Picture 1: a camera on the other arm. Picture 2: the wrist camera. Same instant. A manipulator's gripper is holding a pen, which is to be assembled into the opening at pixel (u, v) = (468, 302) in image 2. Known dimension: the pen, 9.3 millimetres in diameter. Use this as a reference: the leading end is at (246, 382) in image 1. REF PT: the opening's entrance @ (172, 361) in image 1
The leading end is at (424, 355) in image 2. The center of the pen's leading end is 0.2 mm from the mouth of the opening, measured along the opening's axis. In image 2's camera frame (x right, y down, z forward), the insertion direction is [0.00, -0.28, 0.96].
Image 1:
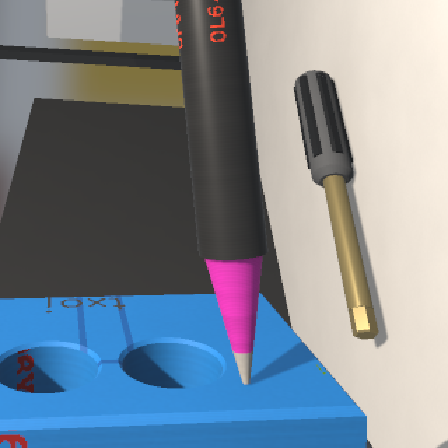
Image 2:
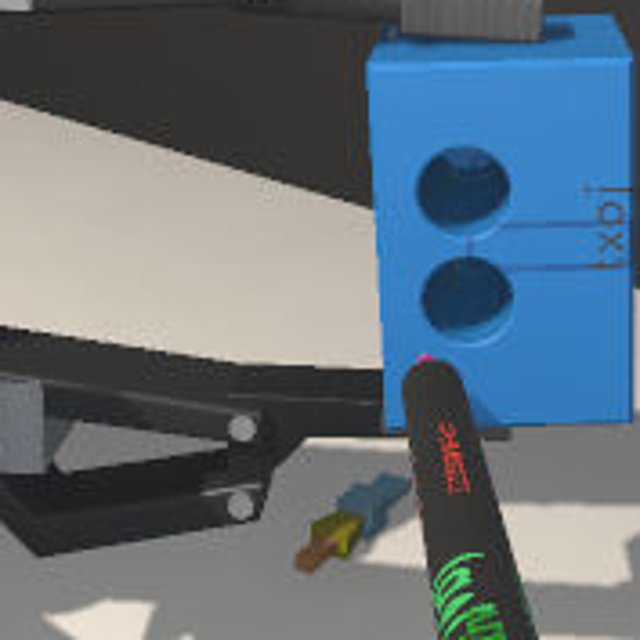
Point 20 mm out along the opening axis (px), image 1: (173, 223)
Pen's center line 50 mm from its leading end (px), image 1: (209, 15)
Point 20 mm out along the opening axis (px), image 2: (465, 349)
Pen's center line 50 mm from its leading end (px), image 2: (450, 472)
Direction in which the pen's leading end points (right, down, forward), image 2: [-0.12, -0.20, 0.97]
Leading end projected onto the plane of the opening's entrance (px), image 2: (425, 354)
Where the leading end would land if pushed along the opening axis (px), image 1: (246, 384)

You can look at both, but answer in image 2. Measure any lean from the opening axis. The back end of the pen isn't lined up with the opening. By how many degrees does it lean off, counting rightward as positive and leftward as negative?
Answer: +6°

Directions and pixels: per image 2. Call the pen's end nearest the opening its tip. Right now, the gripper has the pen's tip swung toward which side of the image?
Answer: Left

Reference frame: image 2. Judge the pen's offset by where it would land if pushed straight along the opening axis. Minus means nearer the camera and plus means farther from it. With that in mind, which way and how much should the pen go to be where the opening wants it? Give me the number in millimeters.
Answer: -9.6 mm

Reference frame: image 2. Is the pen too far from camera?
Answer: Yes

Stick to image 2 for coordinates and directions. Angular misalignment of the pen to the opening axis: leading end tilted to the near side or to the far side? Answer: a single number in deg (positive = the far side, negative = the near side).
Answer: 6

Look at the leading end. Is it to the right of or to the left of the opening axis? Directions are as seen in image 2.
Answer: Left

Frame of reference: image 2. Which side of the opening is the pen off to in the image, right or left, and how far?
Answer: Left, 6.0 mm

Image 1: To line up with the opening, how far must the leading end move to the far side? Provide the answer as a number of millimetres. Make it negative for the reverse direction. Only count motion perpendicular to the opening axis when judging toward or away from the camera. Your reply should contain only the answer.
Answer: 4.9

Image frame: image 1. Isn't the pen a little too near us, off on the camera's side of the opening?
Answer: Yes
